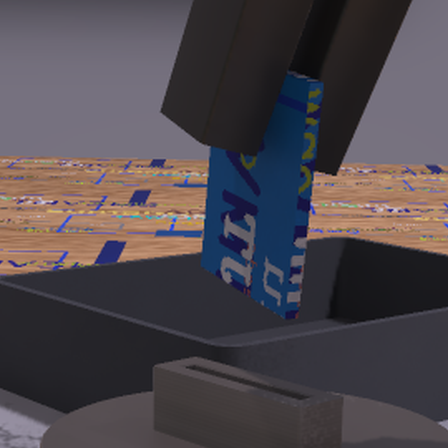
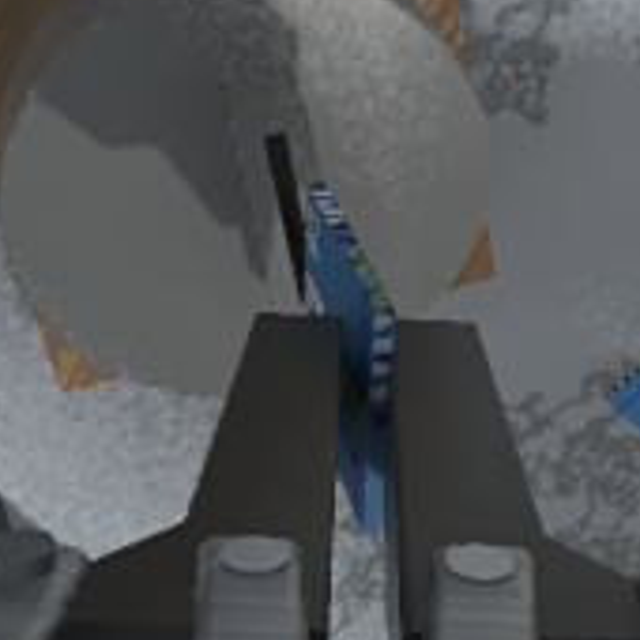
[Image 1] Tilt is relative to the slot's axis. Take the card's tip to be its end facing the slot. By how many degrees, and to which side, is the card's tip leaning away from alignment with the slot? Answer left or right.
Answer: 4 degrees, left

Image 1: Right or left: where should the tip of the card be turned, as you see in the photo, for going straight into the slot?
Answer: right

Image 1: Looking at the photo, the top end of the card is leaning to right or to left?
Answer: right

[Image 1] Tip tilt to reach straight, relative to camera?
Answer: 7° toward the camera.

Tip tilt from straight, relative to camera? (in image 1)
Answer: 7° away from the camera.

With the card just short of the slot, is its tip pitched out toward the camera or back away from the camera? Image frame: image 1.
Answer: Back away from the camera

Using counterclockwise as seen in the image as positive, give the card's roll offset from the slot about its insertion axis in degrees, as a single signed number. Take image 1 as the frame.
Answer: -14

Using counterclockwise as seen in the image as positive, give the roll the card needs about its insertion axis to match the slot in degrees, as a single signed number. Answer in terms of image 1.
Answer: 14
